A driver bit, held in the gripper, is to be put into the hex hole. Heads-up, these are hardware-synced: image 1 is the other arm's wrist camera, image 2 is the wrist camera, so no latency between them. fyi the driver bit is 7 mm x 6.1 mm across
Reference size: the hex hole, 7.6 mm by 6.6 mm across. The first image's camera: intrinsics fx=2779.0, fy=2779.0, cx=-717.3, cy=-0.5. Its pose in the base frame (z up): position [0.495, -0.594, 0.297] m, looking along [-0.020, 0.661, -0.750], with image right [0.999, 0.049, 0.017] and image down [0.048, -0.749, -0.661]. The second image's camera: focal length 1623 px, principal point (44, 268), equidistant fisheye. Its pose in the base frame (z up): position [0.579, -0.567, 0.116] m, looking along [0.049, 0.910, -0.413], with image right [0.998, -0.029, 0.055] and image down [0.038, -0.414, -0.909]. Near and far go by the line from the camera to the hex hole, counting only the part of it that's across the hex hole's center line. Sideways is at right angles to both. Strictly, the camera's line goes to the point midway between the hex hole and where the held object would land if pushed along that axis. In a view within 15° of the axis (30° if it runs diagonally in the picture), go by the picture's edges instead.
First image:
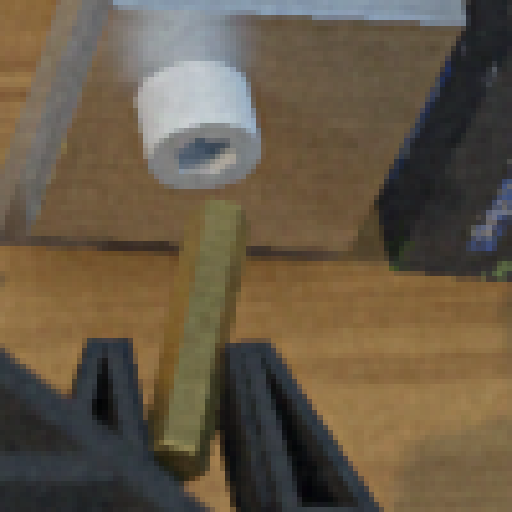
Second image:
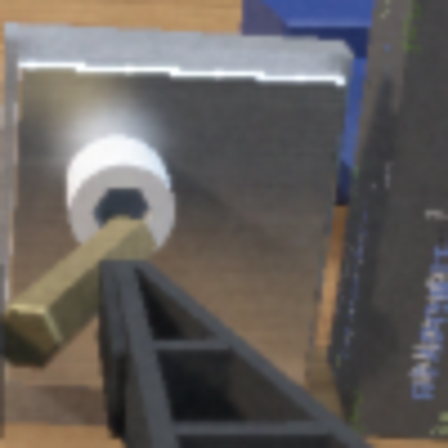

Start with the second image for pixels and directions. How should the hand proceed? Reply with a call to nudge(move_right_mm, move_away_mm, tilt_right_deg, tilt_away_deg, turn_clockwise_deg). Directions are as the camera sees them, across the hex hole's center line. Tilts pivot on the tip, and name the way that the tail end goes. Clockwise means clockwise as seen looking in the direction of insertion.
nudge(-0.2, -0.1, 16, 14, 2)
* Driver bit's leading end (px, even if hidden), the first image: (219, 217)
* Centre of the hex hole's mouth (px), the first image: (204, 157)
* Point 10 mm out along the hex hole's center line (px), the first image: (219, 225)
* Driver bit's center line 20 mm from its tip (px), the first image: (198, 332)
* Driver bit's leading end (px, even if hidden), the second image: (129, 242)
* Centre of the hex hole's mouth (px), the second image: (122, 213)
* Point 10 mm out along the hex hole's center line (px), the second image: (128, 246)
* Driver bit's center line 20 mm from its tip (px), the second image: (84, 284)
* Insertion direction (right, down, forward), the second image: [-0.03, -0.41, 0.91]
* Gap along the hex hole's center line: 9 mm
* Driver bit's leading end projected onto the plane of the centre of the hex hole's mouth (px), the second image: (123, 213)
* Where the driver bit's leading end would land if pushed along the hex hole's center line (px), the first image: (206, 157)
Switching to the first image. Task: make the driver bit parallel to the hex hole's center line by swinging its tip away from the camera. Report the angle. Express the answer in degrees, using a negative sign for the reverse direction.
-16
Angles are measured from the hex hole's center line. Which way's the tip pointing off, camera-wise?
Away from the camera.
